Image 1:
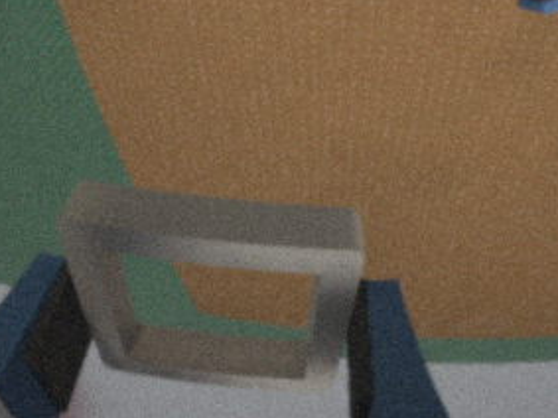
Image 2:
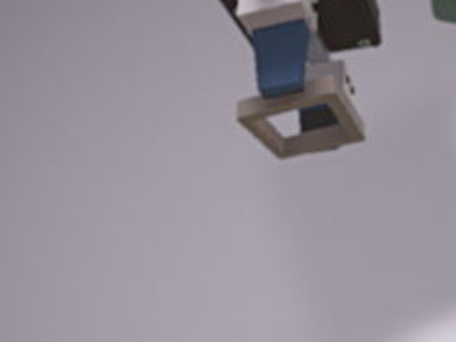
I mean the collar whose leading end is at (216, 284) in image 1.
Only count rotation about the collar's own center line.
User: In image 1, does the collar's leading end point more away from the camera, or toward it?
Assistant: Away

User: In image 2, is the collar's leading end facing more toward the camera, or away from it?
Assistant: Toward

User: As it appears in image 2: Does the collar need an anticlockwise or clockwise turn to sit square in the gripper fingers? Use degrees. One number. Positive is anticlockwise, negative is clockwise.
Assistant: -4
